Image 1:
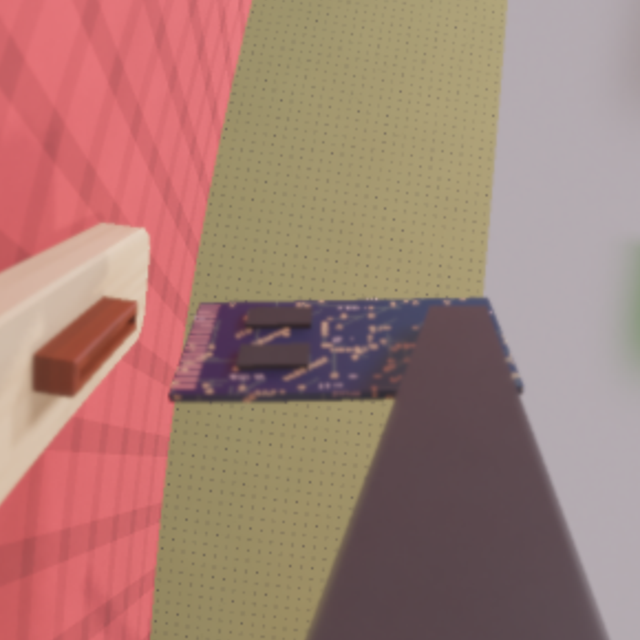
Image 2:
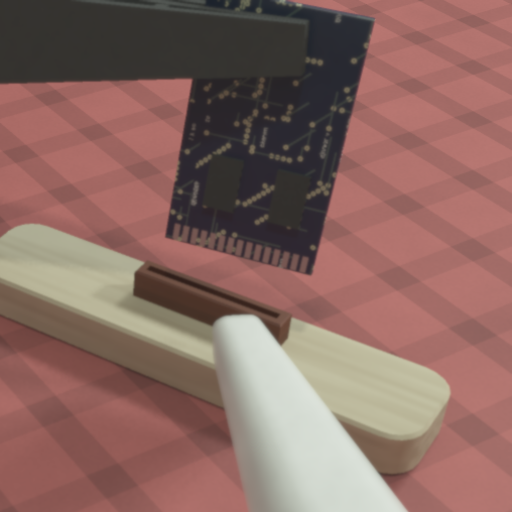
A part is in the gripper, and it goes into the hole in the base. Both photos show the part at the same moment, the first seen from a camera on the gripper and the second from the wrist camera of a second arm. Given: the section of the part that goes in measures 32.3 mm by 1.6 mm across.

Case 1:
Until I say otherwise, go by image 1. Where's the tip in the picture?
(185, 347)

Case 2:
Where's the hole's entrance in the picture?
(110, 344)

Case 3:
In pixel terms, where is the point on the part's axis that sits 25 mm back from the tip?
(332, 345)

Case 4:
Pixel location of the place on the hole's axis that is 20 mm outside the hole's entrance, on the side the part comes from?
(228, 361)

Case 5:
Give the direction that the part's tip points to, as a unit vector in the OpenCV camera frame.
[-0.99, 0.02, -0.14]

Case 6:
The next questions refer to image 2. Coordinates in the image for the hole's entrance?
(211, 291)

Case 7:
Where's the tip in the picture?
(237, 255)

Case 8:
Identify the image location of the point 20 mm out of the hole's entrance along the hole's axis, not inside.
(220, 214)

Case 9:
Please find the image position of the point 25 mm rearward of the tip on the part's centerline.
(260, 145)

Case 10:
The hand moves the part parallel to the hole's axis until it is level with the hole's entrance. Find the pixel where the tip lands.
(231, 300)

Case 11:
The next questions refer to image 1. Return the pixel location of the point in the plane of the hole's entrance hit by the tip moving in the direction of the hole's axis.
(118, 337)

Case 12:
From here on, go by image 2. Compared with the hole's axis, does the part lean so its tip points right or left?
Left

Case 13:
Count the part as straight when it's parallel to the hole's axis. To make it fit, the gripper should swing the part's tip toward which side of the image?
Right

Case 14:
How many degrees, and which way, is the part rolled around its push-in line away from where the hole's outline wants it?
12° counterclockwise.

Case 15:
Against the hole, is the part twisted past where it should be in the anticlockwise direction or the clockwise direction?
anticlockwise

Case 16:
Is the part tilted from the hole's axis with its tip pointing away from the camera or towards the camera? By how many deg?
8° towards

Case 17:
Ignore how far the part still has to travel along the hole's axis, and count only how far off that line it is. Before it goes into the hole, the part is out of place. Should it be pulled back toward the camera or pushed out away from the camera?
Pushed out

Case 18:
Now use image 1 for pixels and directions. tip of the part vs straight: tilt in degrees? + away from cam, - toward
+2°

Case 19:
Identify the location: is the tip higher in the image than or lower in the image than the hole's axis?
Higher
